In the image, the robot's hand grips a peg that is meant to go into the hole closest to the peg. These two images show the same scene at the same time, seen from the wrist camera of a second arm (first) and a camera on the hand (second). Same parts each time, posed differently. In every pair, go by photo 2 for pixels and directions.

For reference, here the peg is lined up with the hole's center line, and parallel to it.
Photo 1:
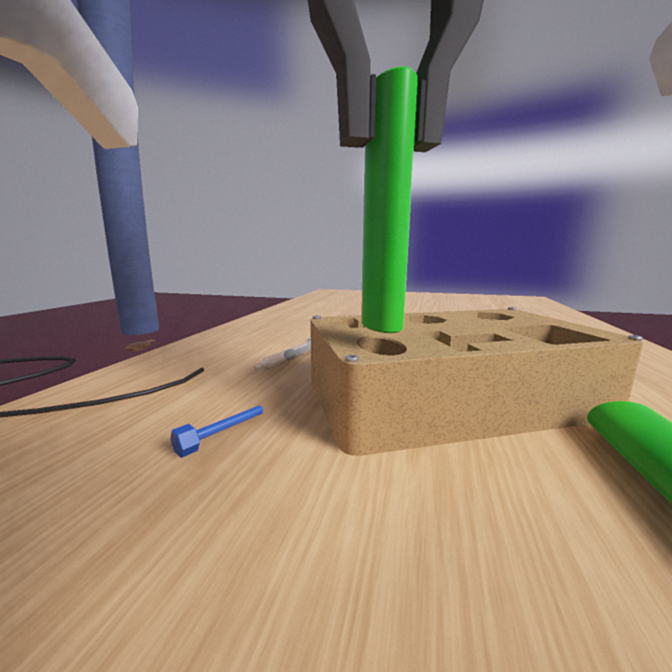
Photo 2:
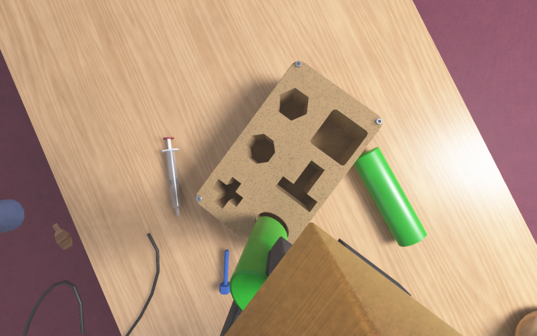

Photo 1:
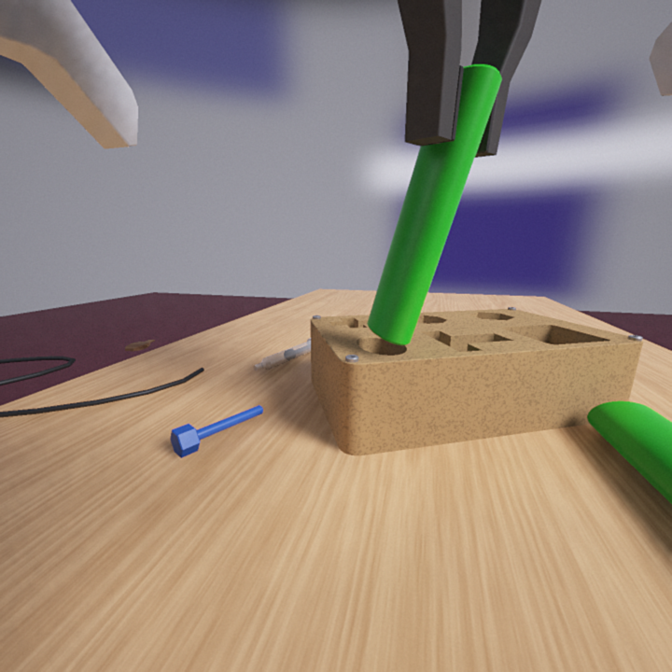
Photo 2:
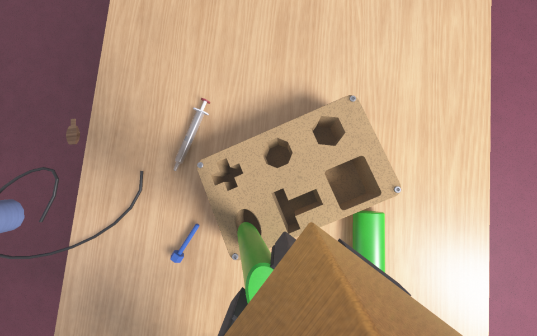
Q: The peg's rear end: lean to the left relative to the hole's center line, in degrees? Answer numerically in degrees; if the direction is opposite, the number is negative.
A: -15
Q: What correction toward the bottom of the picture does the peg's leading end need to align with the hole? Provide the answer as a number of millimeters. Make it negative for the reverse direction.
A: -10
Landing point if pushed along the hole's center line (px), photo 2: [251, 236]

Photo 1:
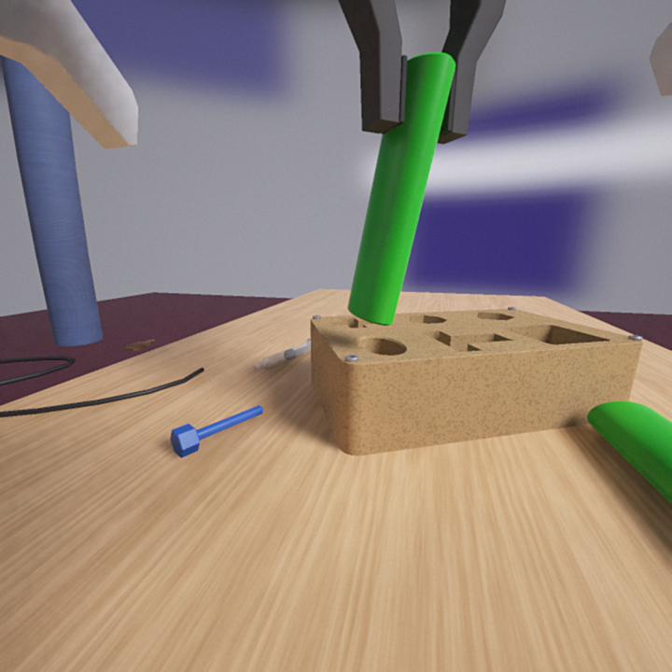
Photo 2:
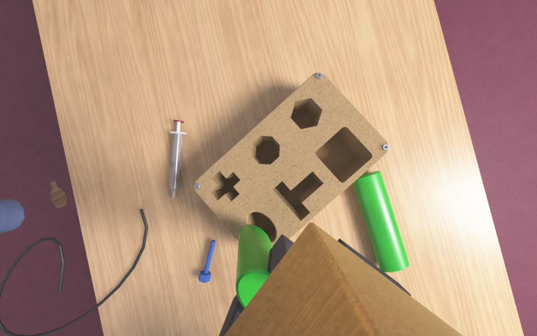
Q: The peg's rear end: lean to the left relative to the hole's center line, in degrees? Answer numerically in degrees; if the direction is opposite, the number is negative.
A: -8
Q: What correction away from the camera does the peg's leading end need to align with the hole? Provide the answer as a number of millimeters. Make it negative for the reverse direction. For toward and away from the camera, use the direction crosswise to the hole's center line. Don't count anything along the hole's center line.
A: -7
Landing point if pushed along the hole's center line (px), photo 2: [256, 232]

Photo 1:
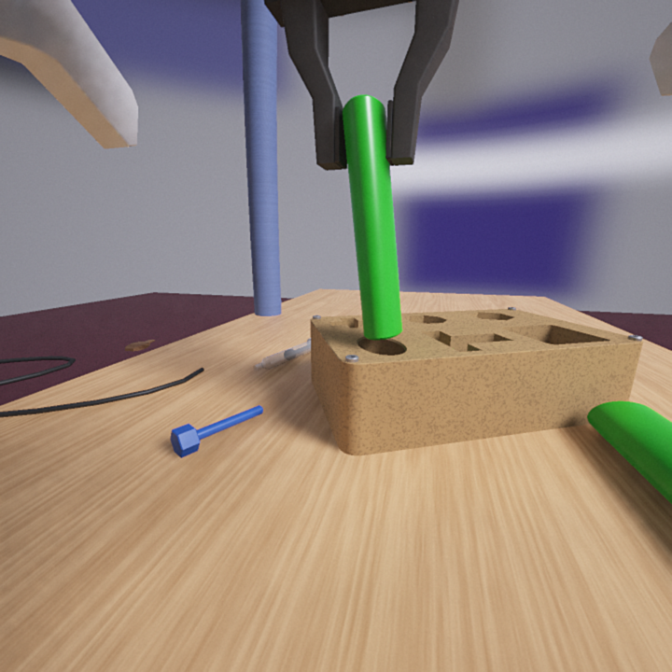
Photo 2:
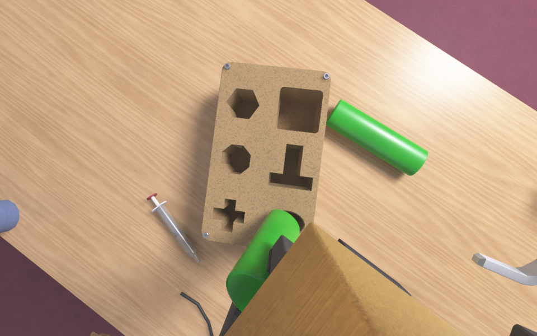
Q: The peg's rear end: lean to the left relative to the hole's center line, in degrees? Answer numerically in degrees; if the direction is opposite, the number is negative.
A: 7
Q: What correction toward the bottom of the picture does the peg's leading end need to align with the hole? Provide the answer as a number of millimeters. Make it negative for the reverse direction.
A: 2
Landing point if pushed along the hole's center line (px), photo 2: [283, 221]

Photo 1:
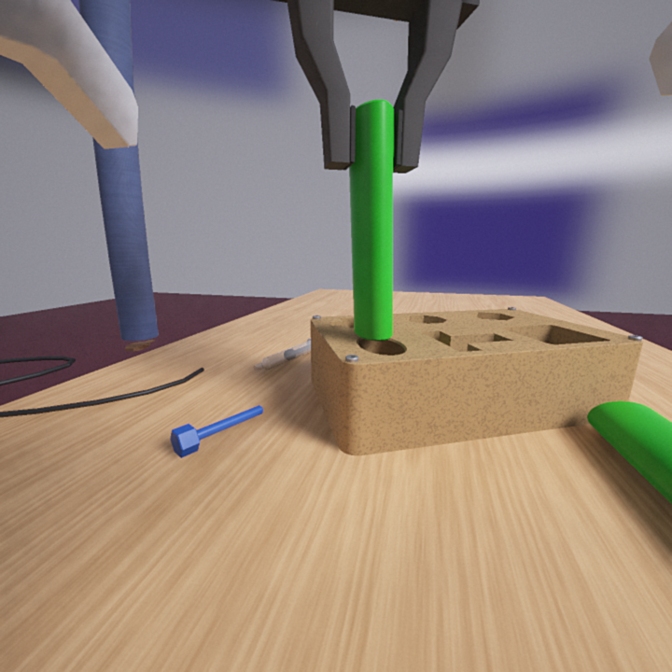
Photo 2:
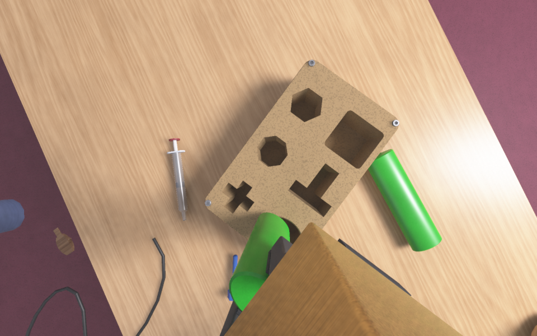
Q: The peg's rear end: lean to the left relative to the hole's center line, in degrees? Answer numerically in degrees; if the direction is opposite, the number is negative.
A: 2
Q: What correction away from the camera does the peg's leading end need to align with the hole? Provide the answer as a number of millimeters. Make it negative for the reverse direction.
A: 7
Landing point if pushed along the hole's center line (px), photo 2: [273, 224]

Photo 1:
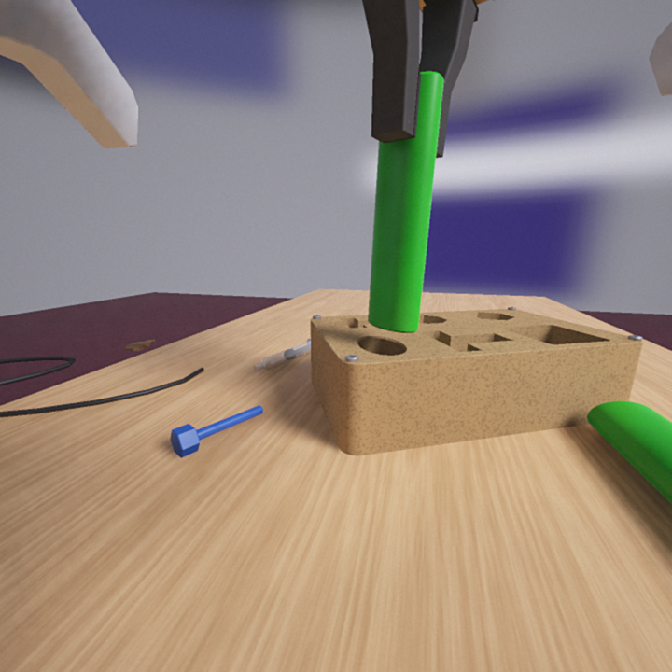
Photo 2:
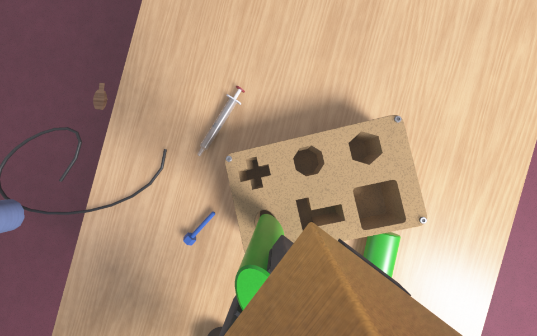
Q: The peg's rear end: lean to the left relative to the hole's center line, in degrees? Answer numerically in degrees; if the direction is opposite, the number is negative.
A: -2
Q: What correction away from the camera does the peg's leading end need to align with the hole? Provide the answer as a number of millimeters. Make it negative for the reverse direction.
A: 3
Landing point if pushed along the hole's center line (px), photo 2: [272, 226]
